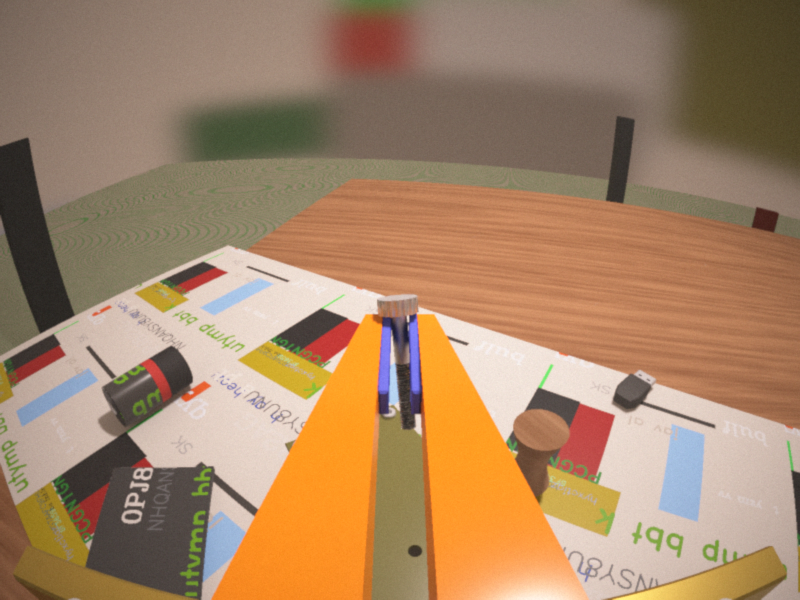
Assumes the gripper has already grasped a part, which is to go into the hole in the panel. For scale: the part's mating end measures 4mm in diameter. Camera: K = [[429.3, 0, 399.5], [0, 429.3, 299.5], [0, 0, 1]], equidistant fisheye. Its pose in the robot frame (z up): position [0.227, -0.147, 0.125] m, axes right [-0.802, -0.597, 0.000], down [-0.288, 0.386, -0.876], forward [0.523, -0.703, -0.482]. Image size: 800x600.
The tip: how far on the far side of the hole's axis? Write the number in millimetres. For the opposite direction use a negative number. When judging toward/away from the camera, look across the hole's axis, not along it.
4

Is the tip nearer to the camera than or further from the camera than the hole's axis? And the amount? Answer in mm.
further, 4 mm

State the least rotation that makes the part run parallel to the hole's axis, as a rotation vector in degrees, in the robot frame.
[-13, -16, 0]

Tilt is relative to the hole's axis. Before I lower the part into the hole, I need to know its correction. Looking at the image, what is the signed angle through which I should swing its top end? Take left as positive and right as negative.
-6°

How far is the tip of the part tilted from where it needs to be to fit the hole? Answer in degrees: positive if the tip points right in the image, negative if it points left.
+6°

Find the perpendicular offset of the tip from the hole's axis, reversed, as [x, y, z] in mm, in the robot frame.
[-4.8, 1.5, 0.0]

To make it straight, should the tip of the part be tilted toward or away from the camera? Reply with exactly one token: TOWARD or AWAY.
AWAY

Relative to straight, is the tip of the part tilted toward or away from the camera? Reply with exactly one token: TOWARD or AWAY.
TOWARD

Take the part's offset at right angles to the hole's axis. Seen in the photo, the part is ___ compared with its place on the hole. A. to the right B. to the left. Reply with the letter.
B

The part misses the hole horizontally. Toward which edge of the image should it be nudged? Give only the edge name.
right

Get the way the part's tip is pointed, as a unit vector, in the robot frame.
[-0.28, 0.23, -0.93]

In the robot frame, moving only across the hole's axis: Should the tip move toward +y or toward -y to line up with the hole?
+y

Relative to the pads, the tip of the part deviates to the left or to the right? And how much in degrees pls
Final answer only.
right, 5°

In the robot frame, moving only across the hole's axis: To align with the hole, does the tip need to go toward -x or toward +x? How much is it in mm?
-x, 5 mm
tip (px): (408,427)
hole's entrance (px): (415,550)
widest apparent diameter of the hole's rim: 15 px
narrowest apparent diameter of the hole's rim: 12 px
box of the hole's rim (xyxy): [407, 544, 422, 557]
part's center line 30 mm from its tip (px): (398,309)
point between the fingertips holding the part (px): (399,322)
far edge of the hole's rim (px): (415,544)
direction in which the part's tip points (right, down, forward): [0.09, 0.99, 0.14]

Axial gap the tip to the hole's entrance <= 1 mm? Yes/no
no
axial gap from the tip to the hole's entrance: 59 mm
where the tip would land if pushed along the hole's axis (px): (406,541)
